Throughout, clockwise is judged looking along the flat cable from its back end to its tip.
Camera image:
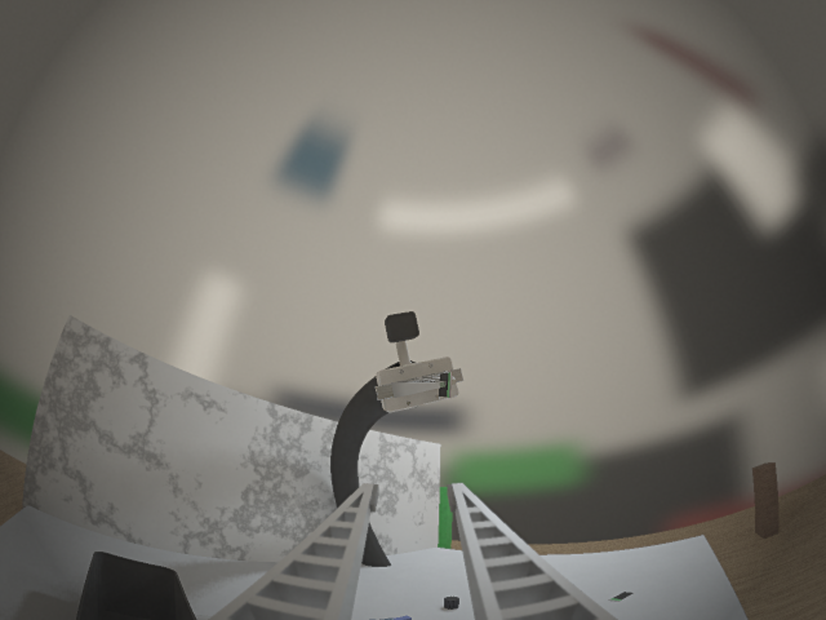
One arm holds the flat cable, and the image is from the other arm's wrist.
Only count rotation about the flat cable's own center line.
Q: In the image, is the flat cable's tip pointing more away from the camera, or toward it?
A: toward
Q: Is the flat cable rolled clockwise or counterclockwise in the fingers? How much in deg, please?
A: 17 degrees counterclockwise
